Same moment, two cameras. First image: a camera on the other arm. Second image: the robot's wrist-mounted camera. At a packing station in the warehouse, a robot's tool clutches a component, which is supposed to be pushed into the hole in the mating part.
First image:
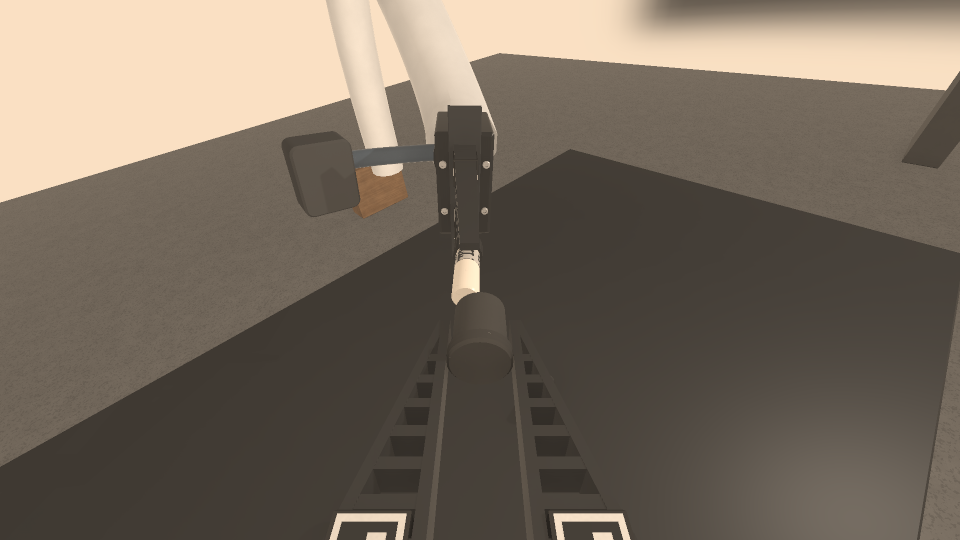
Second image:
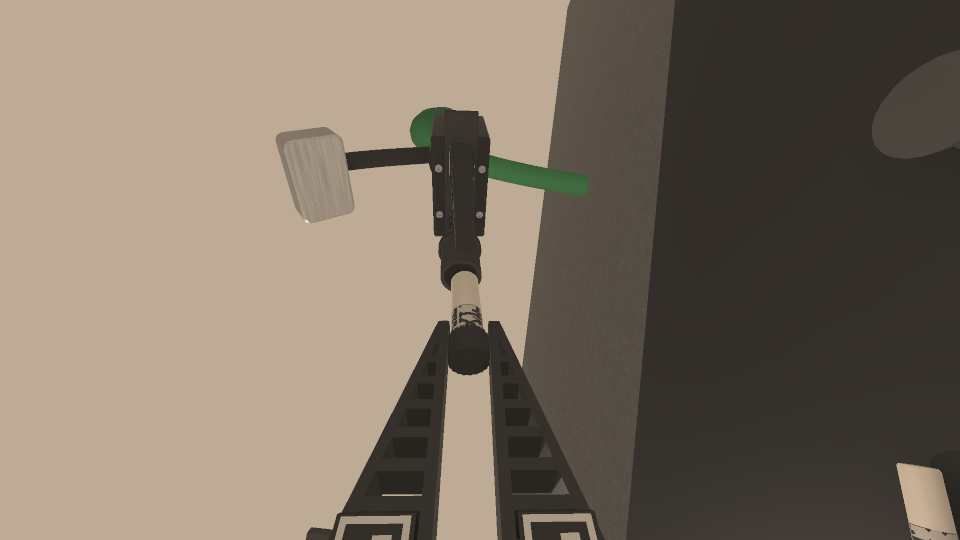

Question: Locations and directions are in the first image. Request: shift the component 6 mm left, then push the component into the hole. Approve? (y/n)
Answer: No. That move goes the wrong way. Move the component 6 mm right. Then slide it straight in.
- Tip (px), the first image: (465, 298)
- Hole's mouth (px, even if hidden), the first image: (480, 311)
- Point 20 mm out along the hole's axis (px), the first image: (480, 282)
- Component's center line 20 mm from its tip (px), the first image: (466, 271)
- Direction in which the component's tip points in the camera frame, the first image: [0.00, 0.56, -0.83]
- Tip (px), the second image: (464, 280)
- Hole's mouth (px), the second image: (461, 277)
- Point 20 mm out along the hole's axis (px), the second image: (462, 306)
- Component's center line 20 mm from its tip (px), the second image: (466, 311)
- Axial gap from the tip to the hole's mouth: 10 mm
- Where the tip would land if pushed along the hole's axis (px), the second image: (463, 267)
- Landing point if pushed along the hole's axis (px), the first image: (464, 313)
